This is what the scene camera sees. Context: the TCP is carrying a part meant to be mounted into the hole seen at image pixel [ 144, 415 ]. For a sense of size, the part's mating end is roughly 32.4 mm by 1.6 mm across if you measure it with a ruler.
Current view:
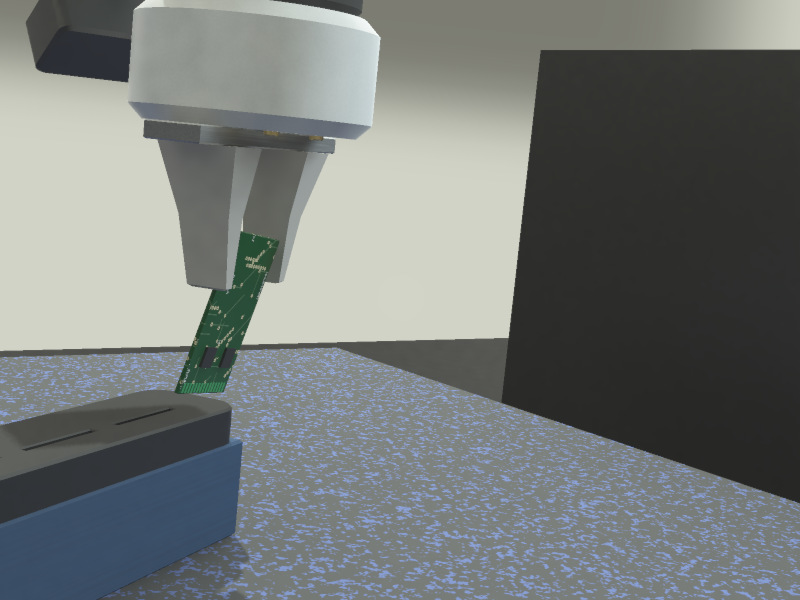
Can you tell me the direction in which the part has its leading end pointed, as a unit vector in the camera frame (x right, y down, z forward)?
[-0.36, 0.93, 0.07]

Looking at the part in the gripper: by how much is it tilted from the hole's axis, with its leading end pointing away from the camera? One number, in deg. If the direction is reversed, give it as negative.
0

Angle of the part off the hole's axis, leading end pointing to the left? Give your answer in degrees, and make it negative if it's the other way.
+16

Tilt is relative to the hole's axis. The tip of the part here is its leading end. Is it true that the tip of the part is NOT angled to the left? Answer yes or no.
no

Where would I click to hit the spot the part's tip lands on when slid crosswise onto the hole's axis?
(146, 389)

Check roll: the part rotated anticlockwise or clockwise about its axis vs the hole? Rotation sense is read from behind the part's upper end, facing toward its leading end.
Anticlockwise

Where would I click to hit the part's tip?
(199, 392)

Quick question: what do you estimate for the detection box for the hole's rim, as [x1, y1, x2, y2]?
[111, 407, 175, 424]

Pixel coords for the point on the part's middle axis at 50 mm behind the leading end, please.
(249, 258)

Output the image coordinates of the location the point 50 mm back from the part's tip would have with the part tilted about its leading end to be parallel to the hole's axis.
(211, 250)

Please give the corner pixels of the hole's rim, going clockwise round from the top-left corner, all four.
(111, 423), (168, 407), (175, 408), (117, 424)

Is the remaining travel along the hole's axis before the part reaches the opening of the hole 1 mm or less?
No

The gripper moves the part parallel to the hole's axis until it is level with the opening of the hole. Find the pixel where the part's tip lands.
(197, 418)

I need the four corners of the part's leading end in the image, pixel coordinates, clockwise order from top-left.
(174, 392), (219, 391), (223, 392), (177, 394)

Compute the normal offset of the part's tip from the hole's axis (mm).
18.2 mm
